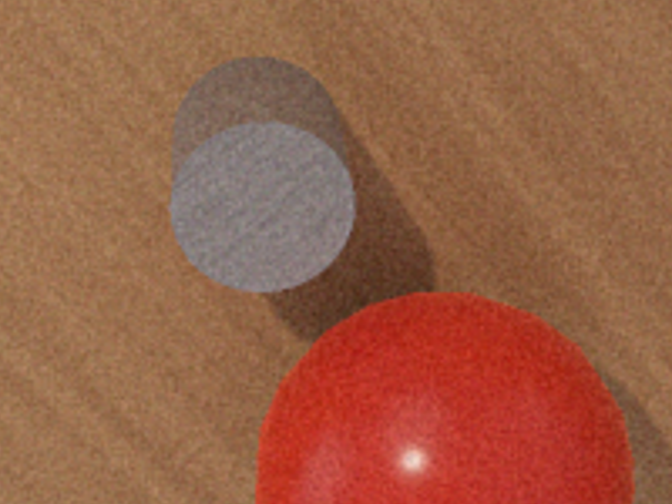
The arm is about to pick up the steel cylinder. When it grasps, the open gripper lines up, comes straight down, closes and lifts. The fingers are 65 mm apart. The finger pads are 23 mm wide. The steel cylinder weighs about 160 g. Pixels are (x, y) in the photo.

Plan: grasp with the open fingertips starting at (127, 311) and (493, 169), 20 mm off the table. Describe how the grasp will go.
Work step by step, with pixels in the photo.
Way in: clear.
The fingers overlap it by 11 mm from their tips.
Width at the pads: 27 mm
Once gripped, the pads press on it about 10° from head-on.
Weight: about 160 g
Center of mass: (259, 171), 9 mm horizontally from the middle of where it's gripped
The pads can hold that.
Answer: It's held firmly, and lifts cleanly.
